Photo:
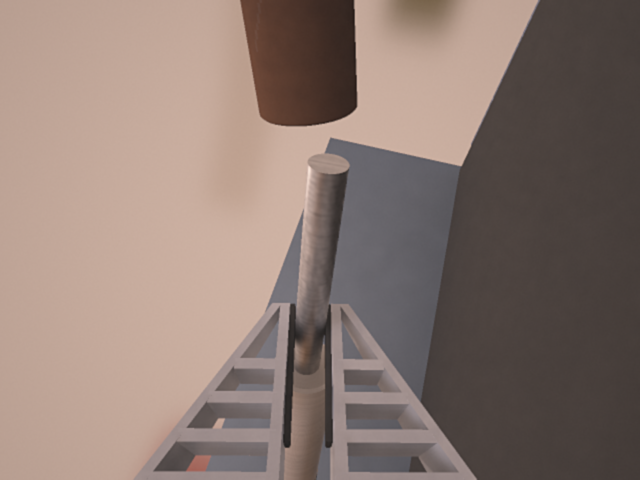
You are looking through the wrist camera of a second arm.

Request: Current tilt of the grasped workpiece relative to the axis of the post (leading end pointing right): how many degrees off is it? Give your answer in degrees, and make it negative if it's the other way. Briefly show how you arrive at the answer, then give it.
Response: Leading end at [308, 110]
10 mm back along its center line: [298, 10]
If it were straight, that would be at [315, 11]
The difference has a component of 17.4 px left
At about 10.07 px/mm, that's 17.4 / 10.07 = 1.7 mm
Its back end leans asin(1.7 / 10) = 10° that way, so its leading end points right
So: 10
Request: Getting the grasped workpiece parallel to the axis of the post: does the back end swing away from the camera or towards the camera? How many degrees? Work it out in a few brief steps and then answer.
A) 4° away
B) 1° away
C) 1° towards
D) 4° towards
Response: If it were straight, the grasped workpiece would be seen about 69° from end-on
It's seen about 73° from end-on
Its back end leans 73 - 69 = 4° away from the camera, so its leading end points towards the camera
So: D
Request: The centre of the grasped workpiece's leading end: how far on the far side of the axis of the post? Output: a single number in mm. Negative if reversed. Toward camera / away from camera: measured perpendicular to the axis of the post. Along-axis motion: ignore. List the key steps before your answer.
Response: Leading end at [308, 110], post at [328, 163]
Gap along the axis ≈ 7.5 mm
Pushed straight on, it lands at [304, 168]
Its miss has a component of 7.6 px towards the camera
Scale that way ≈ 3.76 px/mm
Offset = 7.6 / 3.76 = 2.0 mm
So: -2.0
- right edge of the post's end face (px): [349, 165]
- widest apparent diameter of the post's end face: 42 px
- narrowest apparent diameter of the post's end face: 20 px
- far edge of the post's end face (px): [328, 153]
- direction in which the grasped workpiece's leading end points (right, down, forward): [0.08, 0.82, 0.57]
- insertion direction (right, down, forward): [-0.09, 0.77, 0.63]
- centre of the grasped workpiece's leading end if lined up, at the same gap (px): [334, 106]
